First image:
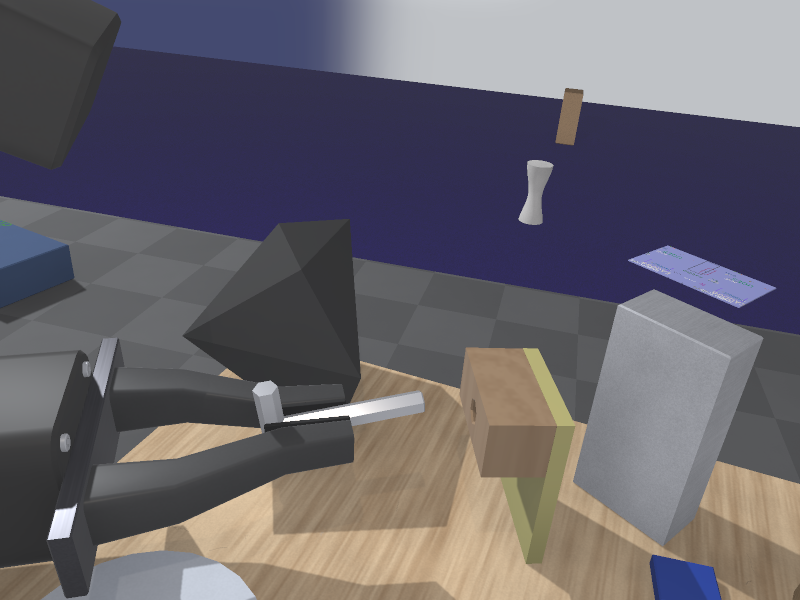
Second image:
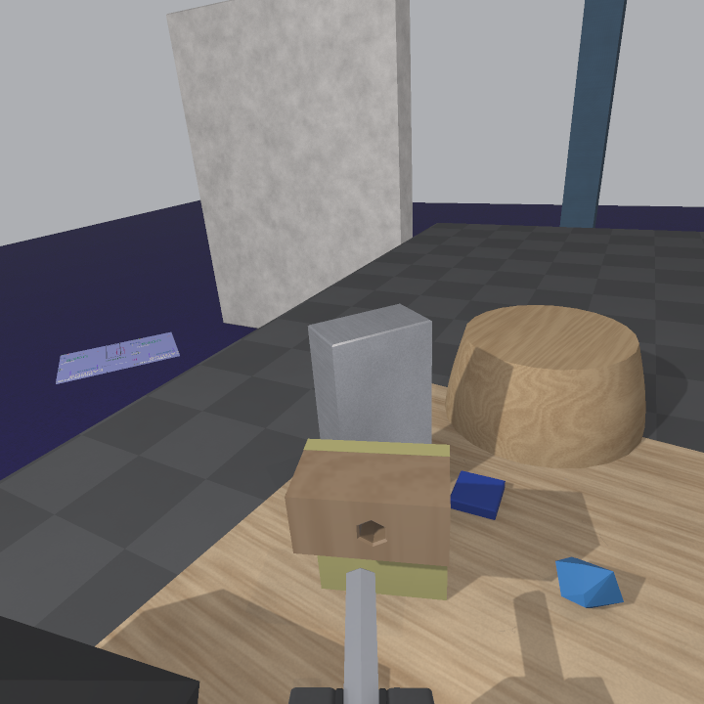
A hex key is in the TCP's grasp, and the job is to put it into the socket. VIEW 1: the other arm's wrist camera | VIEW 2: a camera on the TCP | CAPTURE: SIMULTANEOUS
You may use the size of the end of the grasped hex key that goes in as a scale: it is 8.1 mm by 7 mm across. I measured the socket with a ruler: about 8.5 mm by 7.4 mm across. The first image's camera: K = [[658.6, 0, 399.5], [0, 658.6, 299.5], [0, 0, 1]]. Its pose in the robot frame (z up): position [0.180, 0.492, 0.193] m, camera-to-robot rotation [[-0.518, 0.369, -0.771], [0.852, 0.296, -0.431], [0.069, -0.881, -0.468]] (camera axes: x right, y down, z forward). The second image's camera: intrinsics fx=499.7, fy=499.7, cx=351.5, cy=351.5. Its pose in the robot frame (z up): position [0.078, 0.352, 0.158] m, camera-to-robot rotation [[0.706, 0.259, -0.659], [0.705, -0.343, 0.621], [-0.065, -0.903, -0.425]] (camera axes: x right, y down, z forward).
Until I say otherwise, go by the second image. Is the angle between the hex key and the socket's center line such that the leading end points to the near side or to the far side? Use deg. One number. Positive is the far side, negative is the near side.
-7
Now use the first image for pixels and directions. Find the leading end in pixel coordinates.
(422, 400)
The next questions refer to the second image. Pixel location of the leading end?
(360, 576)
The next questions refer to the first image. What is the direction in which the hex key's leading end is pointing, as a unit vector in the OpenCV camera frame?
[0.97, -0.17, 0.15]
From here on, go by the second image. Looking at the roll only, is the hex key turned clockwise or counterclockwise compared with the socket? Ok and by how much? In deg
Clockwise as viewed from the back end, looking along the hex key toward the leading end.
clockwise, 3°
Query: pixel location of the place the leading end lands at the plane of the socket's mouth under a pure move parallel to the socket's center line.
(370, 521)
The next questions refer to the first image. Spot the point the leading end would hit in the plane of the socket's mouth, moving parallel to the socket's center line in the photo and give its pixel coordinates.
(474, 401)
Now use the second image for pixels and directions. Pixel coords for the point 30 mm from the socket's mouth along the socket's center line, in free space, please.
(355, 632)
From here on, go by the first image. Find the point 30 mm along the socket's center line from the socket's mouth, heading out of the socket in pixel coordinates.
(388, 410)
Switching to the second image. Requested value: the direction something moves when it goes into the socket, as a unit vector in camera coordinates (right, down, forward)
[0.16, -0.43, 0.89]
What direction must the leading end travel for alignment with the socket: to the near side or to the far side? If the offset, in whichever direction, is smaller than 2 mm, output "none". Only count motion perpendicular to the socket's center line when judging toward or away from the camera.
far side
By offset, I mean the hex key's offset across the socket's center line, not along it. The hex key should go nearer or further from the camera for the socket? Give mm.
Further, 4.2 mm.
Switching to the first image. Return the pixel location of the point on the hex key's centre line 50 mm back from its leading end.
(277, 429)
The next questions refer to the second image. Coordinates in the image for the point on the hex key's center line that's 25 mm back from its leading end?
(361, 689)
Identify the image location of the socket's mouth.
(371, 533)
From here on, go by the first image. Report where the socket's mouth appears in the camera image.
(473, 411)
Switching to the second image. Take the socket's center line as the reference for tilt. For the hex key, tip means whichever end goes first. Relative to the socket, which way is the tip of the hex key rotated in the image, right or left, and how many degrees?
Left, 9 degrees
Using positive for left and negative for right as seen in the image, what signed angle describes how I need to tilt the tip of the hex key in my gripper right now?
-9°
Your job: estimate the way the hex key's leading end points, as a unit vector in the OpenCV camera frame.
[0.01, -0.55, 0.84]
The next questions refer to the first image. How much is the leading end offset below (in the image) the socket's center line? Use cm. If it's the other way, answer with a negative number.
-0.36
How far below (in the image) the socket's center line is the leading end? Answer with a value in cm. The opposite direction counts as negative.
-0.36
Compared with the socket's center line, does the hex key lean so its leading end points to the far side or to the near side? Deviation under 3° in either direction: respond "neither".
neither
